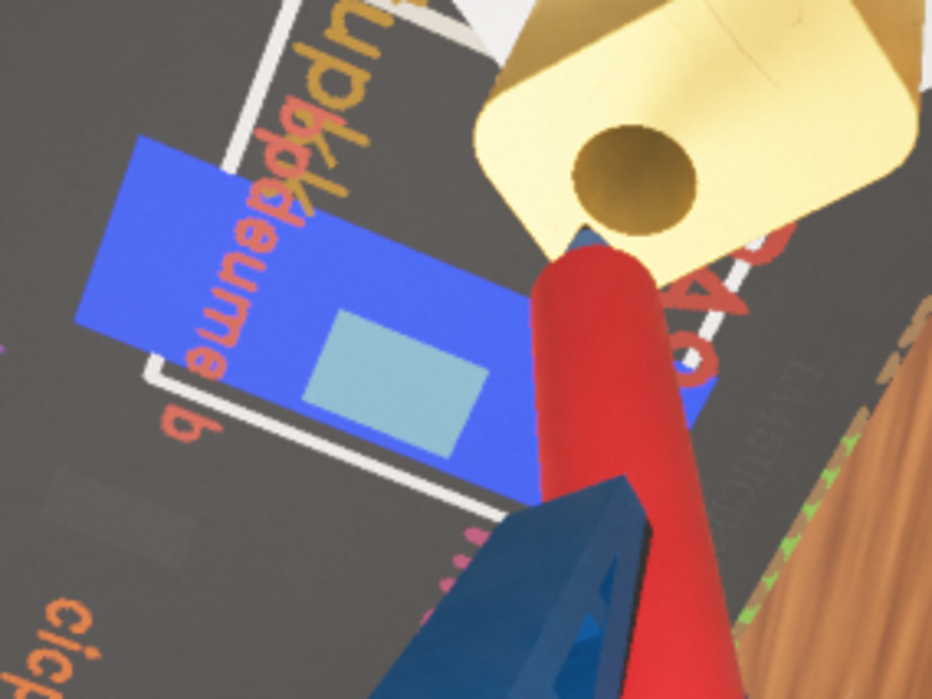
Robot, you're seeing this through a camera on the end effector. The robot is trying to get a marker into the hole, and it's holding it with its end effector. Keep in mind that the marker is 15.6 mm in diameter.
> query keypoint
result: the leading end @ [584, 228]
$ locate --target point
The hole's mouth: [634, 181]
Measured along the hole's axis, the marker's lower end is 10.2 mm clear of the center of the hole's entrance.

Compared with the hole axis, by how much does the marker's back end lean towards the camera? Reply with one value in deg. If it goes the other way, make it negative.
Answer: 11.6

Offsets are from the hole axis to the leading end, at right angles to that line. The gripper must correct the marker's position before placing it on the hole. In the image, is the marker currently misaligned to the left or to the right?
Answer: To the left

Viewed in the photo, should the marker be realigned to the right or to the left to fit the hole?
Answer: Right

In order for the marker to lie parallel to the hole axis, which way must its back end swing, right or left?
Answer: left

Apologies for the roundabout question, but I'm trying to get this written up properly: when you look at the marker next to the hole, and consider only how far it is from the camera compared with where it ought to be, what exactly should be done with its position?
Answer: Move it closer to the camera

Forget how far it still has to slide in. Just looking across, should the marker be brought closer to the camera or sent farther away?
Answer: closer

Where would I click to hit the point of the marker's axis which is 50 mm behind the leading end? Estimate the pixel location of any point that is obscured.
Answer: [607, 395]

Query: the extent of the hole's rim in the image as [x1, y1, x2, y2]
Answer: [571, 124, 697, 236]

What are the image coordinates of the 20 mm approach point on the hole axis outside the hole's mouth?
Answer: [611, 255]

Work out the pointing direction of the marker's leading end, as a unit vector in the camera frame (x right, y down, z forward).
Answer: [-0.19, -0.32, 0.93]

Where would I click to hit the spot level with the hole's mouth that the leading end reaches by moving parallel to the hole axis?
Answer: [597, 191]

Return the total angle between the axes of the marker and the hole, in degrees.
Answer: 15.1 degrees
